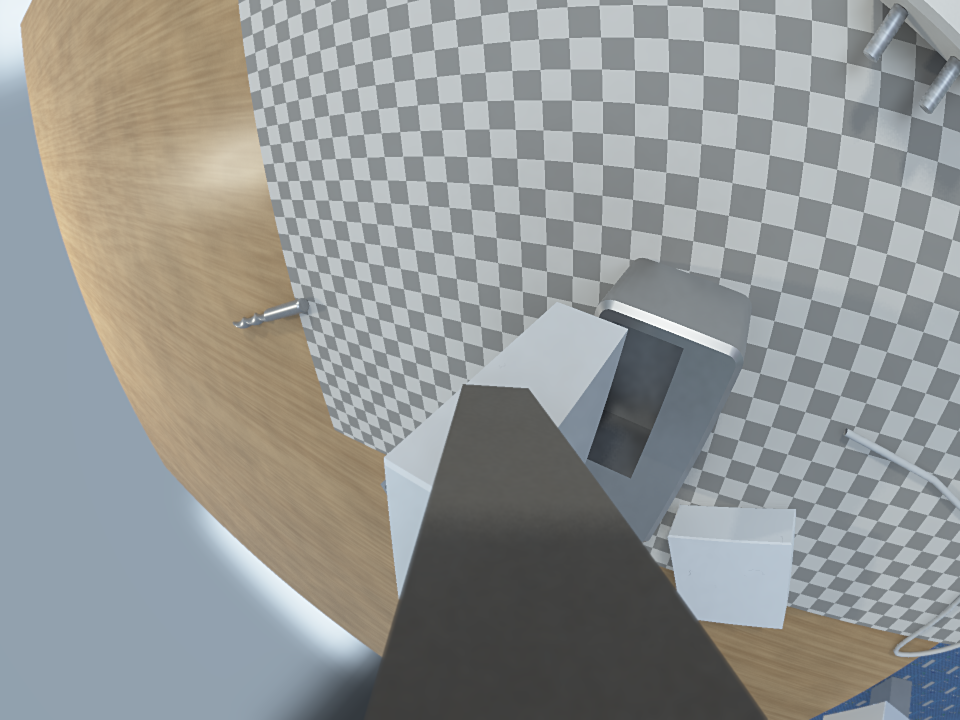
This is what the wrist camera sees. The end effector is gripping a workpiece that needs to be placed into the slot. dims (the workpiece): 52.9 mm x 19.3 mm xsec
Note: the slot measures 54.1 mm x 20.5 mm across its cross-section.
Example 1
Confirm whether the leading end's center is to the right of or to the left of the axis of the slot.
Left

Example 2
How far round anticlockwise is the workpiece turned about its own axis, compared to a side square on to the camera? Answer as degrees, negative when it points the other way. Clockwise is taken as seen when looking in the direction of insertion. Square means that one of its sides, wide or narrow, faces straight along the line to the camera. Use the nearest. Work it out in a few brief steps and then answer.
Across its leading end, its midline runs from x=544, y=383 to x=601, y=408
Square to the camera, that would run from x=546, y=376 to x=598, y=415
So it's rolled about 17° anticlockwise
So: 17

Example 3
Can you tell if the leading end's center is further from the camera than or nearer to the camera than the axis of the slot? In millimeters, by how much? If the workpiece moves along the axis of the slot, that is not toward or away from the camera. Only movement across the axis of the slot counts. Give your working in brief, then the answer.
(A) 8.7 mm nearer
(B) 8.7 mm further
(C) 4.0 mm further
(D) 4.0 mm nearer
Leading end at x=572, y=395, slot at x=624, y=408
Gap along the axis ≈ 11.7 mm
Pushed straight in, it lands at x=587, y=373
Its miss has a component of 10.4 px nearer to the camera
Scale that way ≈ 2.58 px/mm
Offset = 10.4 / 2.58 = 4.0 mm
So: D

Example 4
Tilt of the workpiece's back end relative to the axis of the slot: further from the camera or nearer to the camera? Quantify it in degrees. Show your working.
Leading end at x=572, y=395
10 mm back along its center line: x=557, y=415
If it were straight, that would be at x=557, y=416
The difference has a component of 1.0 px nearer to the camera
At about 2.67 px/mm, that's 1.0 / 2.67 = 0.4 mm
Its back end leans asin(0.4 / 10) = 2° that way, so its leading end points further from the camera
So: Nearer, 2°
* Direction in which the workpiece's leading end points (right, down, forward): [0.53, -0.46, 0.71]
